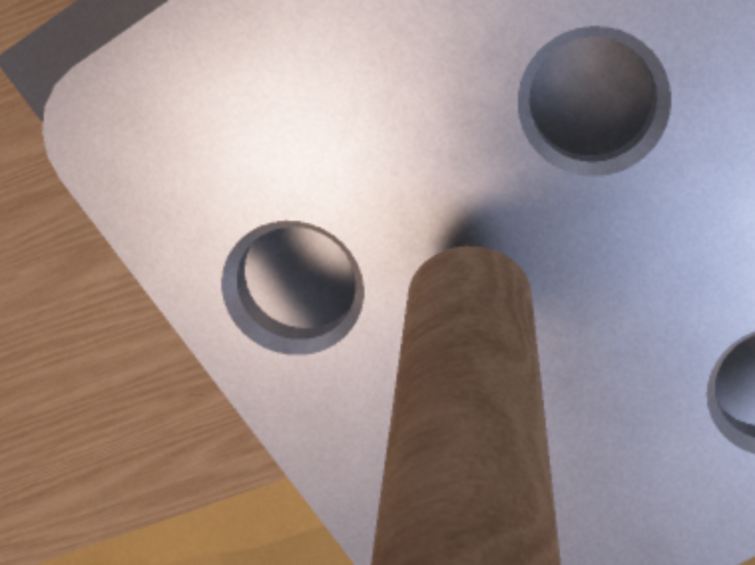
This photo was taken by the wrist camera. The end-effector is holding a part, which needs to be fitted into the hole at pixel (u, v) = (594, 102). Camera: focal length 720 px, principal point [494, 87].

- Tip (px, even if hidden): [470, 289]
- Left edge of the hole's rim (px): [529, 106]
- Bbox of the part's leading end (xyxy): [421, 249, 518, 328]
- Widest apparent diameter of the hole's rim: 130 px
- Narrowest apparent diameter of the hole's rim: 125 px
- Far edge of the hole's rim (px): [597, 164]
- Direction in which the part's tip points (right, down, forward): [-0.02, -0.39, 0.92]
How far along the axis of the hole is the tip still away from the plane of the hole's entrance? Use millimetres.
Unclear when looking along the axis: roughly 1 to 14 mm. A side view would settle it.
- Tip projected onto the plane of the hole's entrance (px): [473, 269]
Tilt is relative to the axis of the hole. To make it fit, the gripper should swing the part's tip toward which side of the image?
Right
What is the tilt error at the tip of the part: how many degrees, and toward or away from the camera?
13.2° toward the camera
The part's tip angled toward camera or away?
toward
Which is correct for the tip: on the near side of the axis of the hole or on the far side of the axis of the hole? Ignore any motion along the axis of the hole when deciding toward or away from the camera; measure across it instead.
Far side
